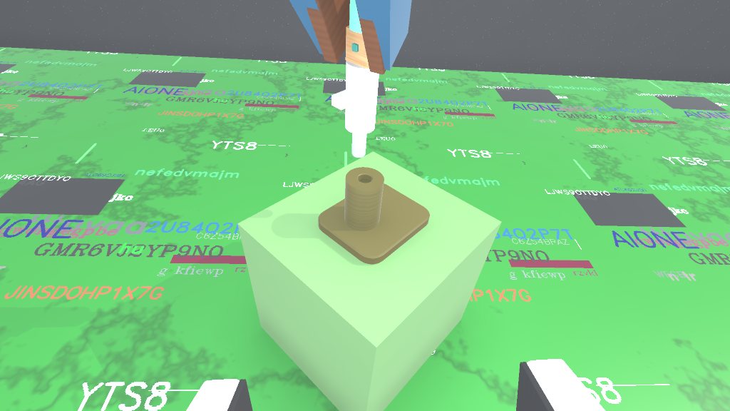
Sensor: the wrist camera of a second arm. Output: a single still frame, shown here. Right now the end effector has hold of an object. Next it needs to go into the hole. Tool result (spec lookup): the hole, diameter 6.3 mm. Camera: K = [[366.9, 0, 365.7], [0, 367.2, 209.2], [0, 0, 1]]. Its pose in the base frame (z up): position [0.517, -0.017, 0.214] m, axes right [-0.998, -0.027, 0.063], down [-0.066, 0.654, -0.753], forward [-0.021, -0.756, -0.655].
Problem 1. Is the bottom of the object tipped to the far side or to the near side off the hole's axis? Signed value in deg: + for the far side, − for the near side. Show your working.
If it were straight, the object would be seen about 58° from end-on
It's seen about 56° from end-on
Its top leans 58 - 56 = 2° to the near side, so its bottom points to the far side
Final answer: 2
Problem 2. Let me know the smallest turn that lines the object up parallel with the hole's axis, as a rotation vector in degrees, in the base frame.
[1, 0, 0]
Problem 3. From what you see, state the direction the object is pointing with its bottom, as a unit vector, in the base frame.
[-0.01, -0.02, -1.00]
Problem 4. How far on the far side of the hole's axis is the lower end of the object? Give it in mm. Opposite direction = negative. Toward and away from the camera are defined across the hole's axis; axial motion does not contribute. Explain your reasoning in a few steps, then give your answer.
Bottom at [358, 154], hole at [364, 178]
Gap along the axis ≈ 7.1 mm
Pushed straight in, it lands at [357, 167]
Its miss has a component of 9.9 px to the far side
Scale that way ≈ 1.3 px/mm
Offset = 9.9 / 1.3 = 7.6 mm
Final answer: 7.6
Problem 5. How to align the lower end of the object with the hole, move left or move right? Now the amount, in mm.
Right, 3.5 mm
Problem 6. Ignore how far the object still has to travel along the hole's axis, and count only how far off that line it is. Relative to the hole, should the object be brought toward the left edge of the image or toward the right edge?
It should be brought toward the right edge.
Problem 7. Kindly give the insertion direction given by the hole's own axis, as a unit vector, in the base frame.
[0.00, 0.00, -1.00]
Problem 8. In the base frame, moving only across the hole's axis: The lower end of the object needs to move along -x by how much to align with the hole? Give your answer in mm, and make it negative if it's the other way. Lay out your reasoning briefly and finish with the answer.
Move right ≈ 3.5 mm, along [-1.00, 0.00, 0.00]
Move to the far side ≈ -7.6 mm, along [0.00, -1.00, 0.00]
x: 3.5 × -1.0 + -7.6 × 0.0 = -3.5 mm
Final answer: 3.5
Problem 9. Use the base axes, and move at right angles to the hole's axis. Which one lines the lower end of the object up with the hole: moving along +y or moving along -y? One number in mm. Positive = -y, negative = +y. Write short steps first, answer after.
Move right ≈ 3.5 mm, along [-1.00, 0.00, 0.00]
Move to the far side ≈ -7.6 mm, along [0.00, -1.00, 0.00]
y: 3.5 × 0.0 + -7.6 × -1.0 = 7.6 mm
Final answer: -7.6
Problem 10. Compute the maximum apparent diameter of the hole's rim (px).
14 px
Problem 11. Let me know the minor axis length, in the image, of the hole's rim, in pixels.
8 px
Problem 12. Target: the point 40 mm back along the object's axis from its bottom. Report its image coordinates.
[363, 62]
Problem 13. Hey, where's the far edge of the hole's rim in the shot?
[365, 173]
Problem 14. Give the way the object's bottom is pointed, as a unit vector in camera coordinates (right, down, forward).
[-0.05, 0.74, 0.67]
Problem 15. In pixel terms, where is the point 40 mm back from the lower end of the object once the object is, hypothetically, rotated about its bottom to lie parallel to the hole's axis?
[363, 61]
